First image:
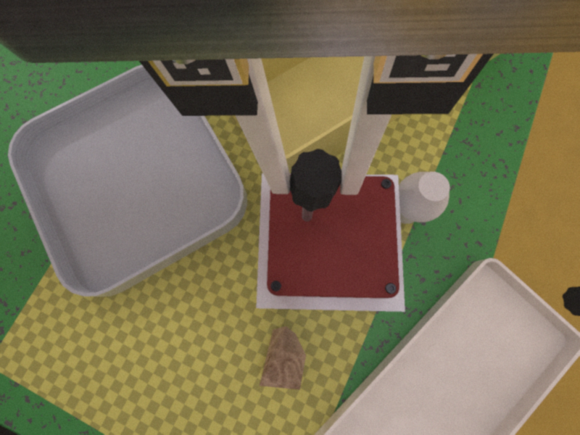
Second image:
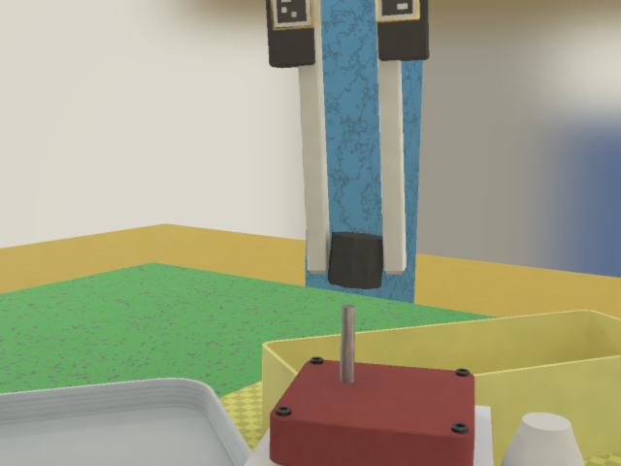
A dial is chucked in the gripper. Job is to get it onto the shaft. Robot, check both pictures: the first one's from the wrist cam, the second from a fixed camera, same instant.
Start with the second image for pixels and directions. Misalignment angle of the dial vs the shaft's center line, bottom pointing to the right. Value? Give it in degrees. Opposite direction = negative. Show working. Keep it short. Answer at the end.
Bottom at (353, 283)
20 mm back along its center line: (358, 237)
If it were straight, that would be at (354, 237)
The difference has a component of 3.7 px to the right
At about 2.35 px/mm, that's 3.7 / 2.35 = 1.6 mm
Its tail end leans asin(1.6 / 20) = 5° that way, so its bottom points to the left
Final answer: -5
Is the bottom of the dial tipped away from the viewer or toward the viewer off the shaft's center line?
Toward
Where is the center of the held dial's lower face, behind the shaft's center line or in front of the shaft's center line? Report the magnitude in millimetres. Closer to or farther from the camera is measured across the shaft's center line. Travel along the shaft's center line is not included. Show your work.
The second image: bottom at (353, 283), shaft at (348, 306)
The first image: bottom at (312, 189), shaft at (308, 201)
Let g be the gap along the axis, d the offset away from the second image's camera, and s the offset to the right in the second image
s ≈ 2.1 mm
In the second image it looks 9.5 mm out along the axis: 0.97 g + 0.24 d = 9.5
In the first image it looks 6.3 mm out along the axis: 0.27 g + 0.93 d + 0.23 s = 6.3
Solving: g = 8.9 mm, d = 3.7 mm
Final answer: Behind, 3.7 mm
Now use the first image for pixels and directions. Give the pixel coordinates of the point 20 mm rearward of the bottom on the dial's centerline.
(317, 173)
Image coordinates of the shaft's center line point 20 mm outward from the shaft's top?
(309, 190)
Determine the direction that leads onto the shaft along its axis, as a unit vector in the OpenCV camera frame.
[0.02, 0.23, 0.97]
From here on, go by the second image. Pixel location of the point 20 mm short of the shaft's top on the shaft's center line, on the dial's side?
(349, 260)
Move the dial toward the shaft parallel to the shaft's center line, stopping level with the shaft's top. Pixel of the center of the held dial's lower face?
(353, 304)
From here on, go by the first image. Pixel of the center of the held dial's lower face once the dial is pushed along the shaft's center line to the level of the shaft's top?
(311, 194)
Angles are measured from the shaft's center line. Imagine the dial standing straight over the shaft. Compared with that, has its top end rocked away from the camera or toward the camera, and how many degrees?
Away from the camera, 3 degrees.
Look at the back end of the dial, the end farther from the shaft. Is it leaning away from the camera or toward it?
Away
